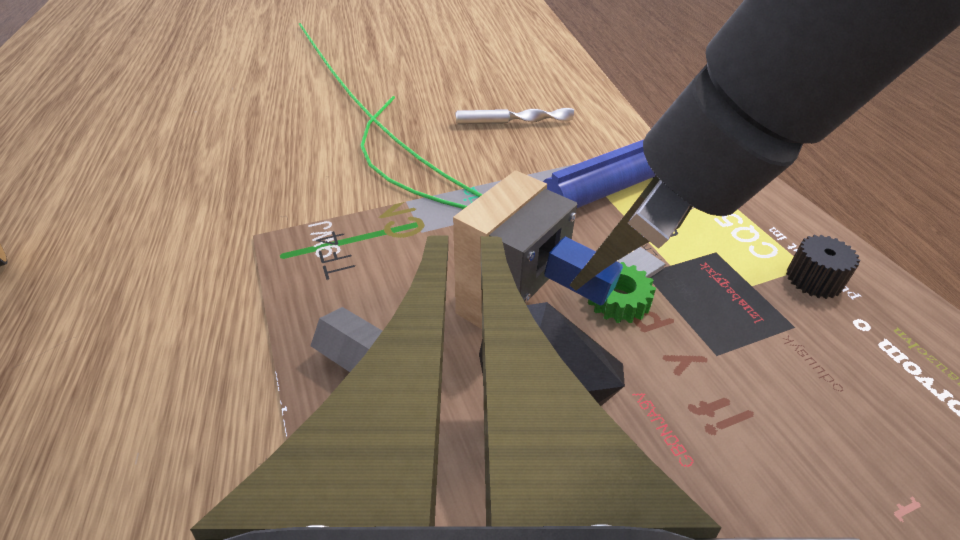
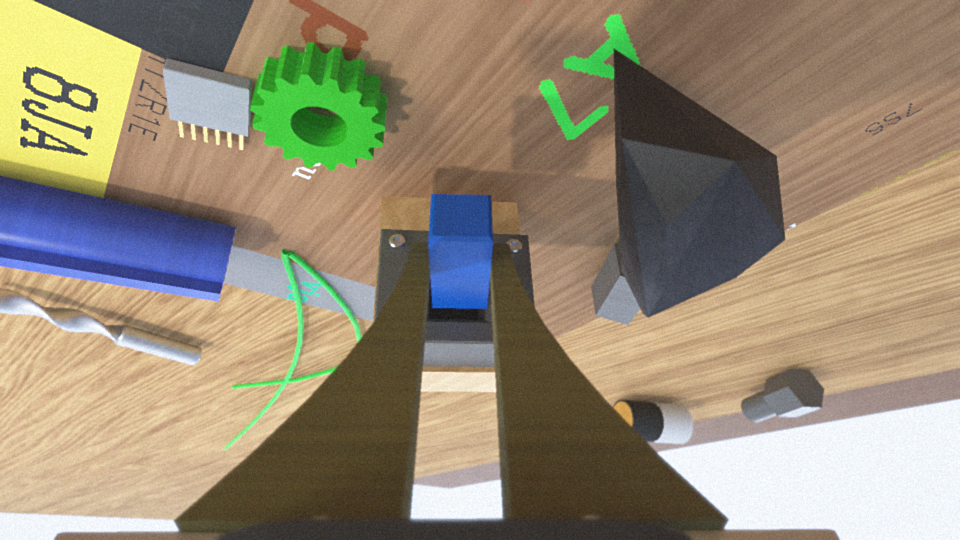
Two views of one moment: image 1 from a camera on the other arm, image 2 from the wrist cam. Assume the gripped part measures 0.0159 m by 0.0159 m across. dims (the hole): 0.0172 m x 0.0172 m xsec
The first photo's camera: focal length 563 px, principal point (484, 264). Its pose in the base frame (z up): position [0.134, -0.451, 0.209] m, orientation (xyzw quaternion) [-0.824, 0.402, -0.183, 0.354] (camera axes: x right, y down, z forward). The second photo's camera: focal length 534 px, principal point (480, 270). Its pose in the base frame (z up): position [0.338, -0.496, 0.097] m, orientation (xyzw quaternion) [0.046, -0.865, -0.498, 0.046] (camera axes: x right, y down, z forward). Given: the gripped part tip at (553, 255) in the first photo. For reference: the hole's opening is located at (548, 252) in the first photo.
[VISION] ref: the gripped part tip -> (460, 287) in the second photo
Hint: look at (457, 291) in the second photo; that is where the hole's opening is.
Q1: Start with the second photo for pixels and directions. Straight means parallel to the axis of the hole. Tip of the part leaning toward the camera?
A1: Yes

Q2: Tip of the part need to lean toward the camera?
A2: No

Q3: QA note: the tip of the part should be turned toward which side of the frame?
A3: Left

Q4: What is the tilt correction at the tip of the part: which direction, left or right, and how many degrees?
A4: Left, 5.7°

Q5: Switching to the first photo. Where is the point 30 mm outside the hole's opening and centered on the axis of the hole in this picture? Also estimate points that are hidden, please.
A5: (601, 278)

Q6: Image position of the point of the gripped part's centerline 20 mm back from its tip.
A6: (588, 273)

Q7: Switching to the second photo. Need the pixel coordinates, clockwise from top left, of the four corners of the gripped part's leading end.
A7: (437, 268), (482, 269), (483, 307), (436, 306)

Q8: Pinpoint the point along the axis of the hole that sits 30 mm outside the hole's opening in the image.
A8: (467, 238)

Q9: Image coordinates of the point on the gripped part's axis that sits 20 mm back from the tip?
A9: (460, 246)

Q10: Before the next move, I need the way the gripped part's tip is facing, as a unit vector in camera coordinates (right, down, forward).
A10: [-0.04, 0.58, 0.81]

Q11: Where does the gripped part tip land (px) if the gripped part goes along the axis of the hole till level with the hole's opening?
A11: (459, 292)

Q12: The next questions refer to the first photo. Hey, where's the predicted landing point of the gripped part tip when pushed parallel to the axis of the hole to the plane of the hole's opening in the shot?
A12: (548, 253)
